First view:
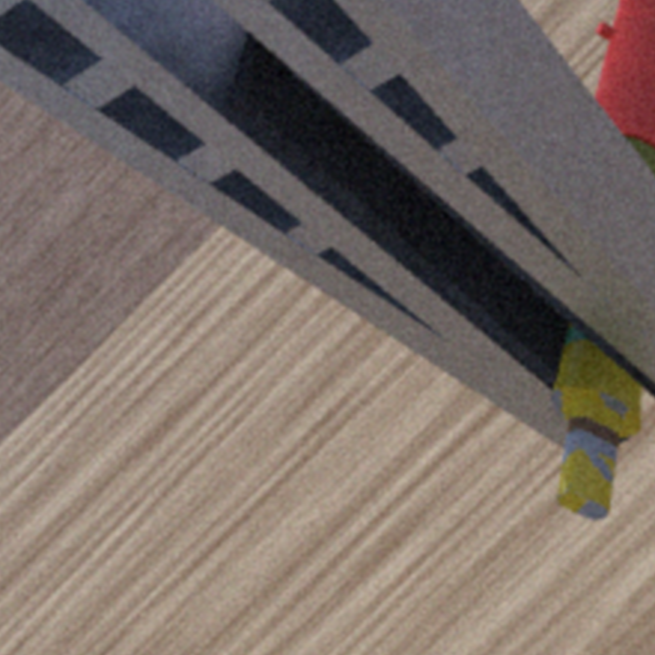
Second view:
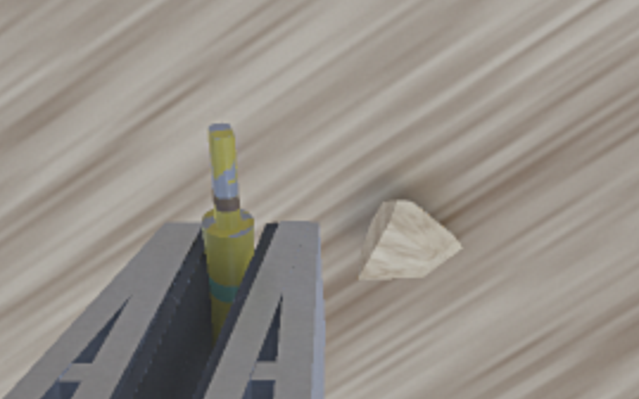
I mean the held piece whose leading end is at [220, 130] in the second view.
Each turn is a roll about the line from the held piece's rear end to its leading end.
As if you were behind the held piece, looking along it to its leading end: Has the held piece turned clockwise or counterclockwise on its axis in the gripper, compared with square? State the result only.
Clockwise
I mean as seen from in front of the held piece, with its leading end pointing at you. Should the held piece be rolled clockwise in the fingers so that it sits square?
Yes
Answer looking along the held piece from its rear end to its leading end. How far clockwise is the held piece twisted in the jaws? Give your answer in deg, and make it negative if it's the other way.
19.2
